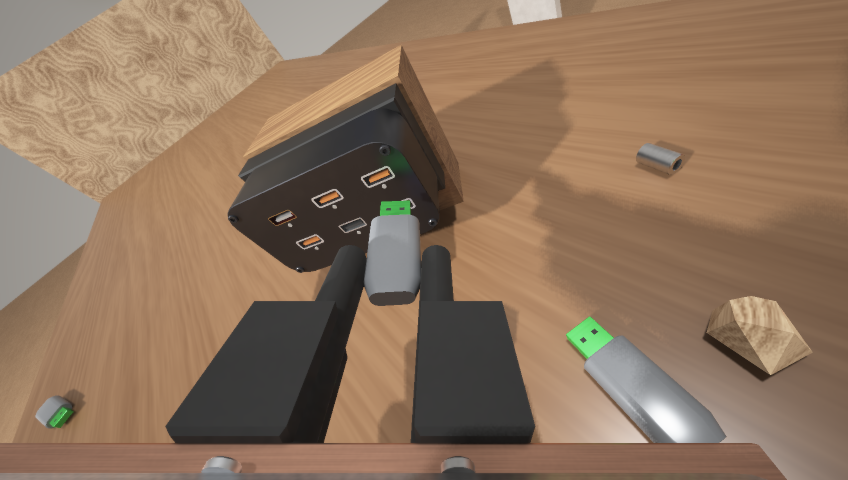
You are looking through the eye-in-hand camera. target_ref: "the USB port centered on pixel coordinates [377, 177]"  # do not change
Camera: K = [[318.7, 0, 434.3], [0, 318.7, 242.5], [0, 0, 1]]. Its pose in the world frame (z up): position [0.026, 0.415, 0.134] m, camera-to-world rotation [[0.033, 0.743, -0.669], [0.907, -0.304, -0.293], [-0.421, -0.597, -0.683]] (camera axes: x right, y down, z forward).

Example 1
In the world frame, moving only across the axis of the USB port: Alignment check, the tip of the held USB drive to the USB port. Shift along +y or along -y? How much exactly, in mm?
-y, 5 mm
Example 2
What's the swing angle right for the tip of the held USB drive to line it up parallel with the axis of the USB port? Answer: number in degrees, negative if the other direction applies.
1
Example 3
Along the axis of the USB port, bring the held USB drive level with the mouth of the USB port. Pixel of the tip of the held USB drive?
(397, 187)
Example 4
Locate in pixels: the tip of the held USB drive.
(396, 205)
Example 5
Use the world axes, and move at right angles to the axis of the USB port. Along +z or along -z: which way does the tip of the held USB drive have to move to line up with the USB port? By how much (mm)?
+z, 9 mm
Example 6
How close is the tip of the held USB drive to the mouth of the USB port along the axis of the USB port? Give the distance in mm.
12 mm
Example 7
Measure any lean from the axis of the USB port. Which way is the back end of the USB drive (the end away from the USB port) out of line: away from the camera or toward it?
Toward it
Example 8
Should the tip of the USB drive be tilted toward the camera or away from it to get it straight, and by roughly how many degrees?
Toward the camera, 6°
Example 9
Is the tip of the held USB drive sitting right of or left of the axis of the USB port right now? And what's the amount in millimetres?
Right, 9 mm
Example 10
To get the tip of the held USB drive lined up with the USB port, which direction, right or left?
Left
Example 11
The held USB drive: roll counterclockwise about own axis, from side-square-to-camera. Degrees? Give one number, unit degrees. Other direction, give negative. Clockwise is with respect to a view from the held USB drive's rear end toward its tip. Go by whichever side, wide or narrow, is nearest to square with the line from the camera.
7
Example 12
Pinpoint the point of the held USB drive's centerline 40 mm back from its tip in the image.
(393, 277)
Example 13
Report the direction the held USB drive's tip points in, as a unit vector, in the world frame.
[-1.00, -0.07, -0.07]
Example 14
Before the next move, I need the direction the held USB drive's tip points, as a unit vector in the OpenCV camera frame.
[-0.07, -0.68, 0.73]
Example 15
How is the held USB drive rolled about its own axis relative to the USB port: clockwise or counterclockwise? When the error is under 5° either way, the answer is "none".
Clockwise
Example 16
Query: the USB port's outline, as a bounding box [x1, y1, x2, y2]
[362, 167, 393, 186]
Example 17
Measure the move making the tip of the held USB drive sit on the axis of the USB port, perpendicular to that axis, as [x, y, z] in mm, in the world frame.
[0.0, -4.6, 8.6]
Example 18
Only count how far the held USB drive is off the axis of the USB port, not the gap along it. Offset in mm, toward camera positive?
-4 mm
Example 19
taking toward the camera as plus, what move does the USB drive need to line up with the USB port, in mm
+4 mm
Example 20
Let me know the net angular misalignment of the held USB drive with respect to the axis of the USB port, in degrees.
6°
